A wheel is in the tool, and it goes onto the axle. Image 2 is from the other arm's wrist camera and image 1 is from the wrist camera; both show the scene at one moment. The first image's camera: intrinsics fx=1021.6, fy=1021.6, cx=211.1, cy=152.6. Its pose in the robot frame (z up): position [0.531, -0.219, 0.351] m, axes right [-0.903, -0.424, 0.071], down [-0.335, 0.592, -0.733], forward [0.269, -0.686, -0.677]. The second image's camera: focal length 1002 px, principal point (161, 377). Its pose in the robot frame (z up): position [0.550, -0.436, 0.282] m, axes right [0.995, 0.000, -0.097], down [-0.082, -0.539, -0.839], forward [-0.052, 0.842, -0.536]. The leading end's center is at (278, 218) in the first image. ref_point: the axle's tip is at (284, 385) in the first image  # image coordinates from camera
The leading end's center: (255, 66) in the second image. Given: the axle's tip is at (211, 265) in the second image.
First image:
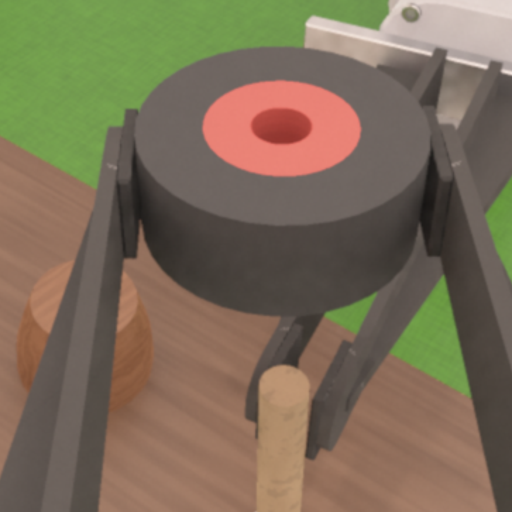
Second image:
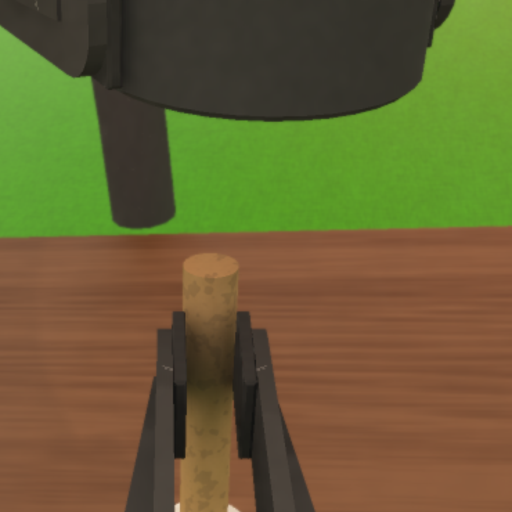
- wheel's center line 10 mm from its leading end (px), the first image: (280, 163)
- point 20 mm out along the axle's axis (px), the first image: (288, 298)
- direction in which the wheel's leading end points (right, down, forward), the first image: [0.02, 0.78, 0.62]
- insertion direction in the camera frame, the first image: [0.02, 0.76, 0.65]
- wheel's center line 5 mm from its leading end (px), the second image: (258, 22)
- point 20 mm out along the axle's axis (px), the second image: (215, 123)
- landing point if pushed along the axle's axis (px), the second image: (244, 285)
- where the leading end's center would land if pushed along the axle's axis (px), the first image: (273, 348)

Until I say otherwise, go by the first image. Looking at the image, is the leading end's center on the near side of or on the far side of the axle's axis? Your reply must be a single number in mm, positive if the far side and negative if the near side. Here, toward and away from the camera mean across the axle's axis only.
7.0

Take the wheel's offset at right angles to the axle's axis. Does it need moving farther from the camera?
No.

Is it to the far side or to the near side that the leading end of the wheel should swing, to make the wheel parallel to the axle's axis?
far side

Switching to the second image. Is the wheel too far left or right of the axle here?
right

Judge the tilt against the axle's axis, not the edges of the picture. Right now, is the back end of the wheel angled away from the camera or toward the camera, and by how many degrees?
Toward the camera, 1.6 degrees
